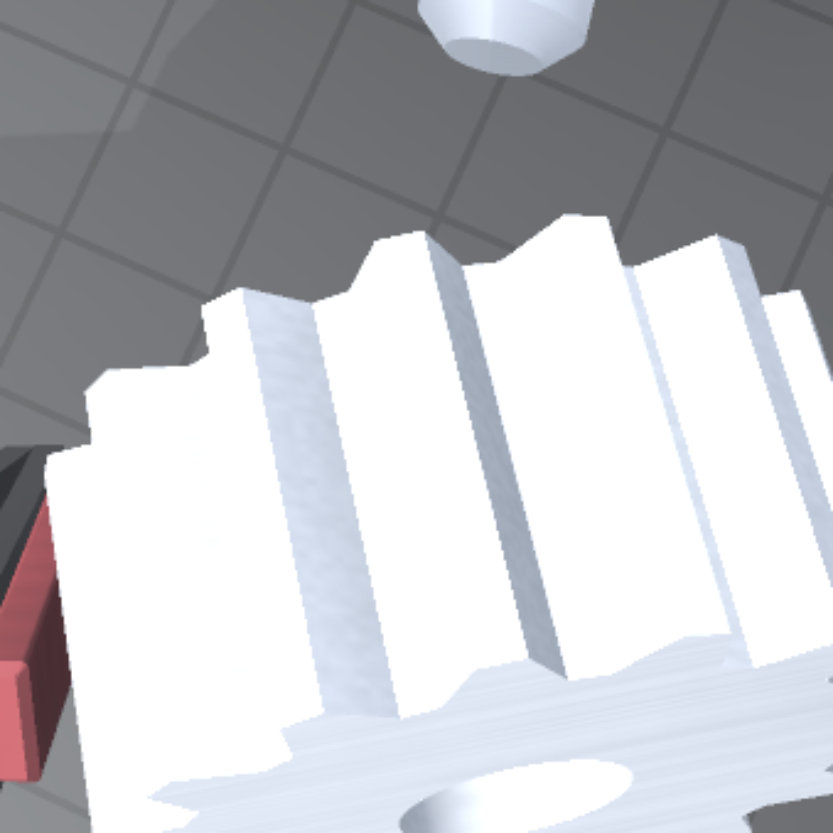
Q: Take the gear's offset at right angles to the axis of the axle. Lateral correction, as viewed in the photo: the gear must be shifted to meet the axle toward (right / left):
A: Left

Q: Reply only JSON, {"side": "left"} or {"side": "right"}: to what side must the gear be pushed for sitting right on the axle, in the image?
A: {"side": "left"}

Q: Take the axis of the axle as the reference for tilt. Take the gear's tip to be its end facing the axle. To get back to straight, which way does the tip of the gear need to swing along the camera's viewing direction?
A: Toward the camera

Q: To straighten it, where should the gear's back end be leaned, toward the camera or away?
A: It should be leaned away from the camera.

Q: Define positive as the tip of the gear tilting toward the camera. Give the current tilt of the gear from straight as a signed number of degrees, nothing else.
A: -21

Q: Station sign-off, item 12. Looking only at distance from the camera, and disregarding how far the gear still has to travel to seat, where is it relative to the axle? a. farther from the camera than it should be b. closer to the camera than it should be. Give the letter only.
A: b

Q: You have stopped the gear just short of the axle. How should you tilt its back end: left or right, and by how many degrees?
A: Left, 23°

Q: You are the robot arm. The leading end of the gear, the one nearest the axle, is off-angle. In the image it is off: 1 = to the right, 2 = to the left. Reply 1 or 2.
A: 2
